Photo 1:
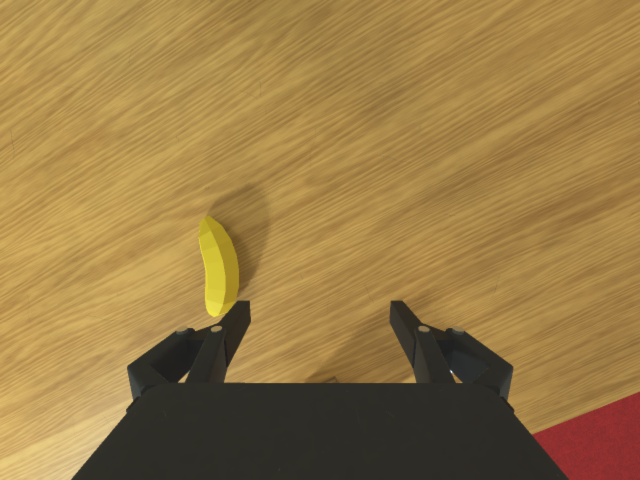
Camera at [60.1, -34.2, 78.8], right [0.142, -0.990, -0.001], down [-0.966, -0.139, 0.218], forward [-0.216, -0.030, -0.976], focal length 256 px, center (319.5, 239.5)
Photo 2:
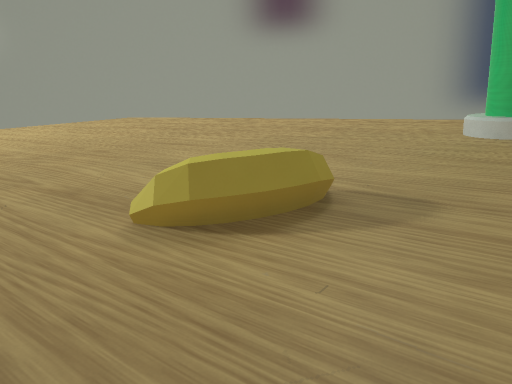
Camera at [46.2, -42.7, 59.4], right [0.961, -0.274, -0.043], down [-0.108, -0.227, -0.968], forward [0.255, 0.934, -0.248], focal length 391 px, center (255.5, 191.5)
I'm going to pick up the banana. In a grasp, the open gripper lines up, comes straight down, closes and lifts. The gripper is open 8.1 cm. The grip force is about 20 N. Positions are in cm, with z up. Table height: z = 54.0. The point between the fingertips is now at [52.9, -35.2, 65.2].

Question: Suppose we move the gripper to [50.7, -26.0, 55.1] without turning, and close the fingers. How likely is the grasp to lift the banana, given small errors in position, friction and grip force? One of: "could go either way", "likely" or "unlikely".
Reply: likely

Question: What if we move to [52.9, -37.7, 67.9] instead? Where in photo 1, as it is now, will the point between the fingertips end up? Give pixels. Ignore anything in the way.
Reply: [371, 345]

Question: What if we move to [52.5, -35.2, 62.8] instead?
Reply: [319, 298]
